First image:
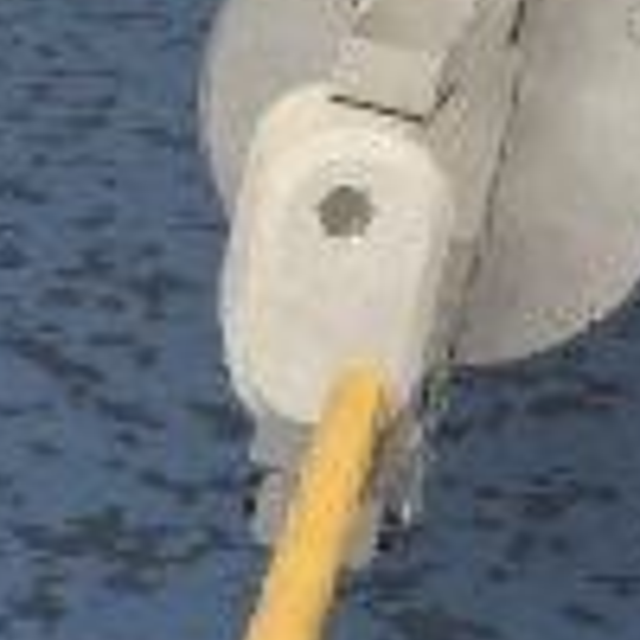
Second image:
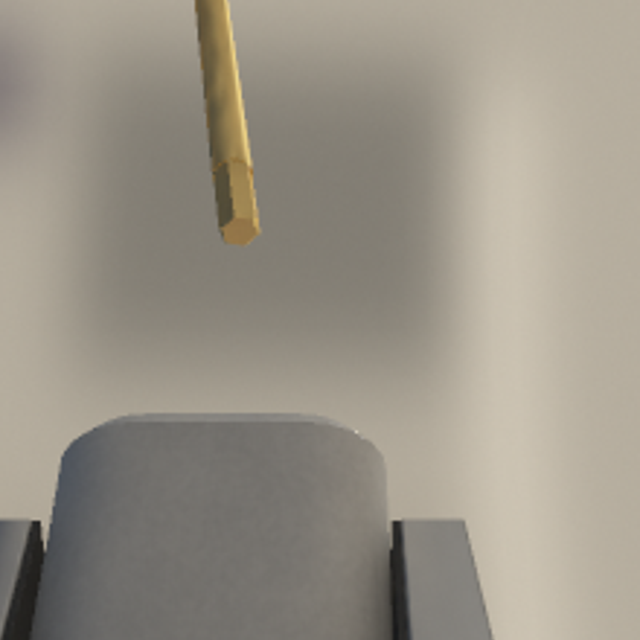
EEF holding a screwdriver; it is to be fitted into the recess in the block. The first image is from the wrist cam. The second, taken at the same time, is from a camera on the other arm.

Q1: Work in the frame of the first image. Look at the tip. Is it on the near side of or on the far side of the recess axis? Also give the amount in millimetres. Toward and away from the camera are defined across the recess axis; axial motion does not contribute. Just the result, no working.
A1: Far side, 6.6 mm
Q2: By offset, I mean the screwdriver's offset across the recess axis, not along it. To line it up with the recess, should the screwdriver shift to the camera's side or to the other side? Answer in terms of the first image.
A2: the camera's side
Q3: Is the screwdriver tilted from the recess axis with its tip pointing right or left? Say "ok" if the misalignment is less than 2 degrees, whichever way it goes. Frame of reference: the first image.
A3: Right
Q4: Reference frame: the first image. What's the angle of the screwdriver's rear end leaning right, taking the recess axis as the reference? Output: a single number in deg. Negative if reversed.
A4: -13
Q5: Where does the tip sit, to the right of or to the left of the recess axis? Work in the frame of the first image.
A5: Left
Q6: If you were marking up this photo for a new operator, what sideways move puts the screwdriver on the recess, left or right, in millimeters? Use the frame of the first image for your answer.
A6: Right, 3.1 mm
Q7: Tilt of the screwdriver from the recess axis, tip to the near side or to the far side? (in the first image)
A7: Near side
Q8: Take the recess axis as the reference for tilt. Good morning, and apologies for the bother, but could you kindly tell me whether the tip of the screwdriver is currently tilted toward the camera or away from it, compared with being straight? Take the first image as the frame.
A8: Toward
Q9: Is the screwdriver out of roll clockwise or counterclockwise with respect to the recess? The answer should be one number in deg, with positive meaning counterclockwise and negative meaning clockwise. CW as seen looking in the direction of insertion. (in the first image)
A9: -12
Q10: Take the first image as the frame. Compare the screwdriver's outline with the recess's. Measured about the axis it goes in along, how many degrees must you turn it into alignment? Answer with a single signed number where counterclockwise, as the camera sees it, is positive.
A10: +12 degrees
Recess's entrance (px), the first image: (346, 213)
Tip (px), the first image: (361, 387)
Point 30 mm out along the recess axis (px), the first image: (379, 311)
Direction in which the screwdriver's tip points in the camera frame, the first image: [0.17, -0.43, 0.89]
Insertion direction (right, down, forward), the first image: [-0.04, -0.35, 0.94]
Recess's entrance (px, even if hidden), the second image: (306, 462)
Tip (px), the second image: (239, 231)
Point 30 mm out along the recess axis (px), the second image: (309, 210)
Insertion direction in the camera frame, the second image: [0.00, 0.63, -0.78]
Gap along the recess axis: 26.6 mm
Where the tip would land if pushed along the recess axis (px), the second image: (224, 459)
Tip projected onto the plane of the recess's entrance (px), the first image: (333, 294)
